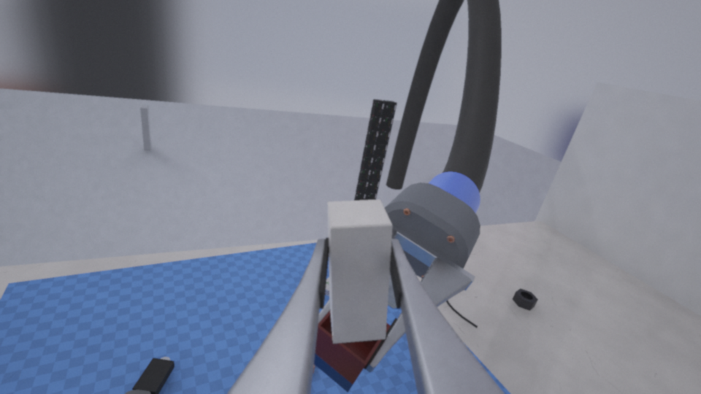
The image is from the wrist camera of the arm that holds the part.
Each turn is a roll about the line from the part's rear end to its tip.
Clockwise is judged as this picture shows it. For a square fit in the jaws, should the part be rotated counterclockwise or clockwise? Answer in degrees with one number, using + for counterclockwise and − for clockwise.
-6
